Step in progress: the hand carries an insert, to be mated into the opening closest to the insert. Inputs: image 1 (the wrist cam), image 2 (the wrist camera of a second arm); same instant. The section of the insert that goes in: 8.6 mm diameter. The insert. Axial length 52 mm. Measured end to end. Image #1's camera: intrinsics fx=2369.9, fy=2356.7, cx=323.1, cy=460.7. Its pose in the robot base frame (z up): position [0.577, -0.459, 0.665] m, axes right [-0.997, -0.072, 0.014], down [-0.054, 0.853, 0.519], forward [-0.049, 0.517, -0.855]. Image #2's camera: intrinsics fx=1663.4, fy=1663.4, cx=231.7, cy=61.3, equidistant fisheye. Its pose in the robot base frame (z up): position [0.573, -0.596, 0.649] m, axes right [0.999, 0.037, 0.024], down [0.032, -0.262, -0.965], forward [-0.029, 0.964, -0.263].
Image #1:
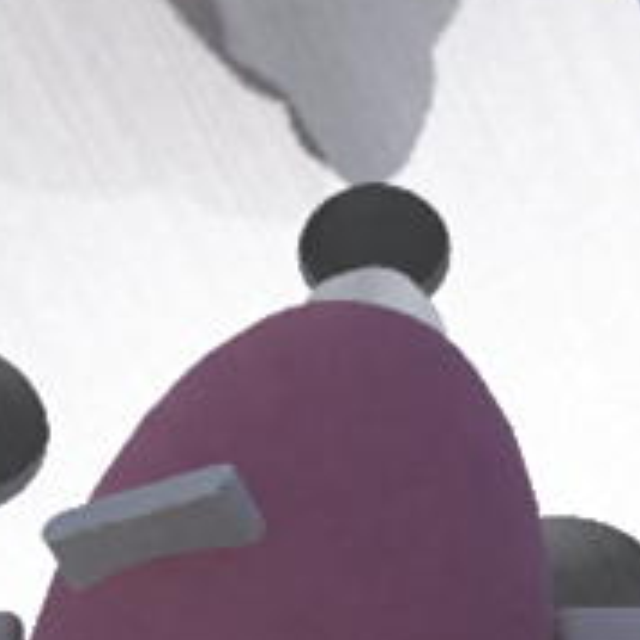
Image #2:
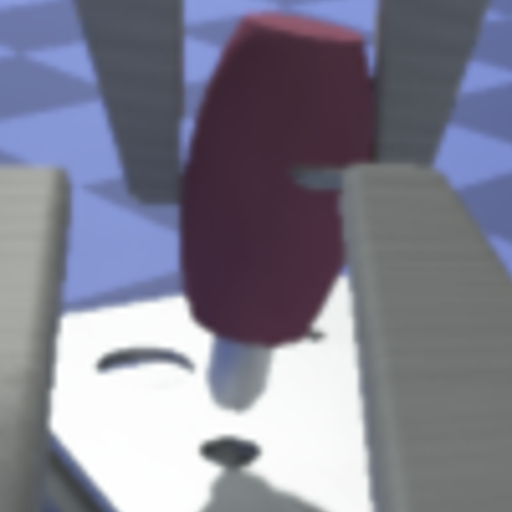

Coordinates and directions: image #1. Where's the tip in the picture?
(377, 308)
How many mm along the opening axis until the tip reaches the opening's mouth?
7 mm
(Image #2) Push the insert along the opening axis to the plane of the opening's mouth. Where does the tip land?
(230, 451)
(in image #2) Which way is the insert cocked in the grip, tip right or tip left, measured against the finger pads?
Left
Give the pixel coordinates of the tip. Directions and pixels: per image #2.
(231, 405)
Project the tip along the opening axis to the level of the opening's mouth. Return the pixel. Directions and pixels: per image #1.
(373, 252)
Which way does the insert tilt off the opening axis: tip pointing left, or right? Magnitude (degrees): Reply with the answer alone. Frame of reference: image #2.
Left, 9 deg
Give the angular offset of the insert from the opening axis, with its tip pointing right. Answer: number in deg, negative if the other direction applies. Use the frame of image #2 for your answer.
-9
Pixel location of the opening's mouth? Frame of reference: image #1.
(374, 253)
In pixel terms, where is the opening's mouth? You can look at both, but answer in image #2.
(229, 451)
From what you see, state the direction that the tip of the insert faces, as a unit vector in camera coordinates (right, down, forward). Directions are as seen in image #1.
[0.14, -0.58, 0.80]
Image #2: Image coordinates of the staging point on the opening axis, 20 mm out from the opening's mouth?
(233, 316)
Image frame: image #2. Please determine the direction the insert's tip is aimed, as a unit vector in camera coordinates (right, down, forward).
[-0.18, 0.97, 0.17]
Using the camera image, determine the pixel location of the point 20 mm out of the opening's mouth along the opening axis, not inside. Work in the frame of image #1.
(387, 426)
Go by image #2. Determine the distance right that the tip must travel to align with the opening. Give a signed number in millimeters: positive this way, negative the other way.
0
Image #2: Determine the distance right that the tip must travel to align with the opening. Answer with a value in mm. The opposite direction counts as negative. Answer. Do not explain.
0
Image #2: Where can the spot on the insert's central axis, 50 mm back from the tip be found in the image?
(301, 39)
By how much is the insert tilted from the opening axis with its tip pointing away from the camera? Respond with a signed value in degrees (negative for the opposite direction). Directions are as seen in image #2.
-5
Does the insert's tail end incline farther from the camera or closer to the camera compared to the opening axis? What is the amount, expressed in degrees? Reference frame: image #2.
Farther, 5 deg
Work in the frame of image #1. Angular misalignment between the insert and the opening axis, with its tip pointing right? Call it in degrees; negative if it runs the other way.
9
